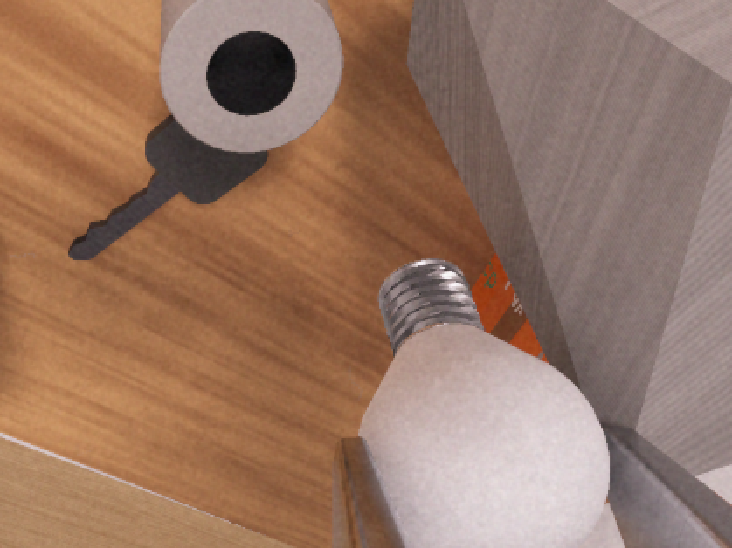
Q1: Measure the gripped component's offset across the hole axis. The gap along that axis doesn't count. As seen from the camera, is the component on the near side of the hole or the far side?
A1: far

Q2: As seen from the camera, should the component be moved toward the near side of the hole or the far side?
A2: near

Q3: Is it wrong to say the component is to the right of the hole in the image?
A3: No

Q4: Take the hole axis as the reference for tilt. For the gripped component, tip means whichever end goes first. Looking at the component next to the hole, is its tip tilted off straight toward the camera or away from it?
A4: Its tip is tilted off toward the camera.

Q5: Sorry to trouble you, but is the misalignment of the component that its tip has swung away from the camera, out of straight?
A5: No

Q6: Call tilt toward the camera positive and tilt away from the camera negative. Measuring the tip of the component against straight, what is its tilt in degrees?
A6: +3°
